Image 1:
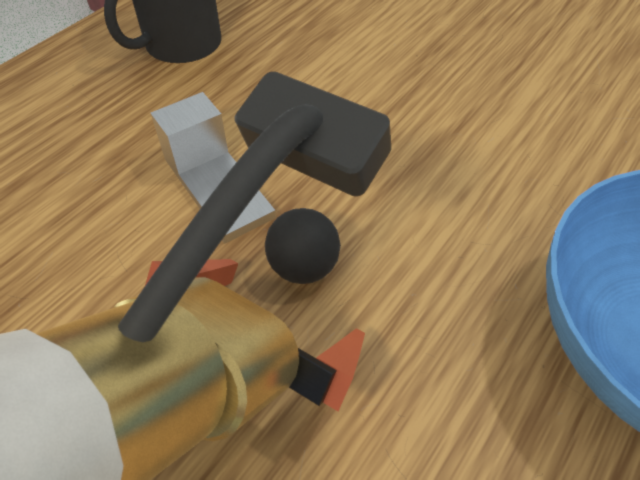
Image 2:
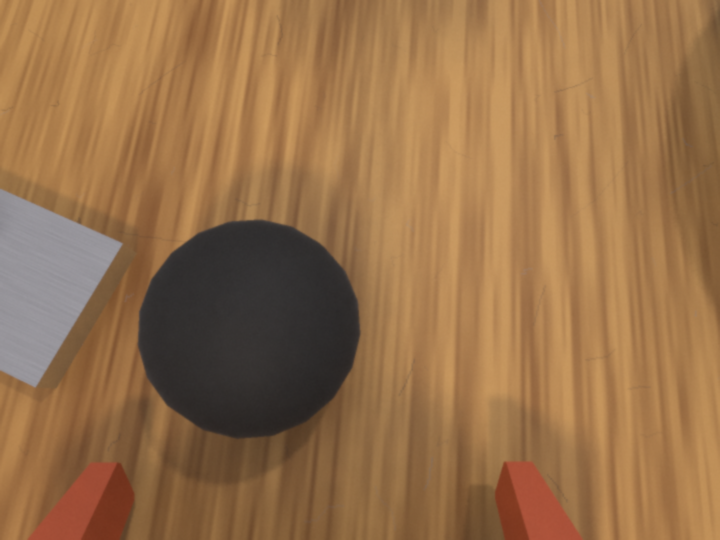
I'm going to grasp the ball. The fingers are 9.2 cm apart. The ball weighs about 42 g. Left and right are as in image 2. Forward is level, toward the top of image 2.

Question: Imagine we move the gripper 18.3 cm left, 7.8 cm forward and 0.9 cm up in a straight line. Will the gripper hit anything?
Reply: Yes
